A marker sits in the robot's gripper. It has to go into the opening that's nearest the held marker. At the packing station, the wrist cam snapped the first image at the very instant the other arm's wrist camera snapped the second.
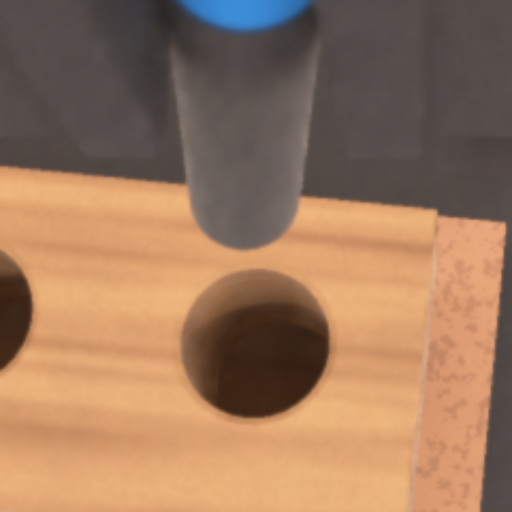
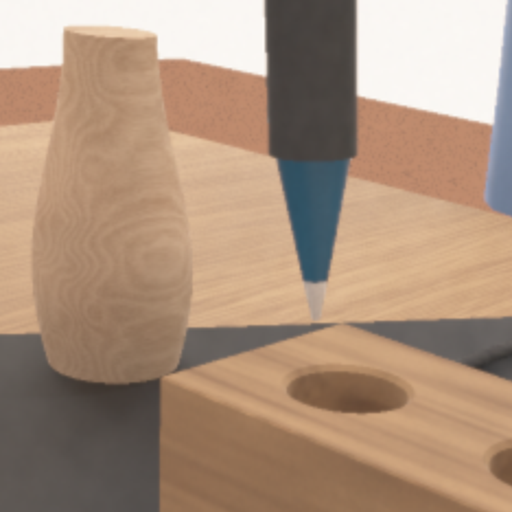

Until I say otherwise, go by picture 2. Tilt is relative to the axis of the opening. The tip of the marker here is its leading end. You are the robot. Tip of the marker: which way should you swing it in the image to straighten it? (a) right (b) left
b

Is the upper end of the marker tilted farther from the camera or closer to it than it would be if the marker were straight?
farther

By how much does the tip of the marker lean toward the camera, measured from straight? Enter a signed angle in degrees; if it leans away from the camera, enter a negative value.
2.5°

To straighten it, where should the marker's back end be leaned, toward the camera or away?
It should be leaned toward the camera.

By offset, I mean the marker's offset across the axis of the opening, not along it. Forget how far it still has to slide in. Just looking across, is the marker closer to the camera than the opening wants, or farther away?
closer

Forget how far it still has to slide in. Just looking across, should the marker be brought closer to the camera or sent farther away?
farther away

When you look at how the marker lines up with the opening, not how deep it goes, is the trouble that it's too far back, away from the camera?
No

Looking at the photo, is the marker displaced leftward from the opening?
Yes

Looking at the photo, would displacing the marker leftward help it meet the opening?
No

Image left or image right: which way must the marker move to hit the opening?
Image right
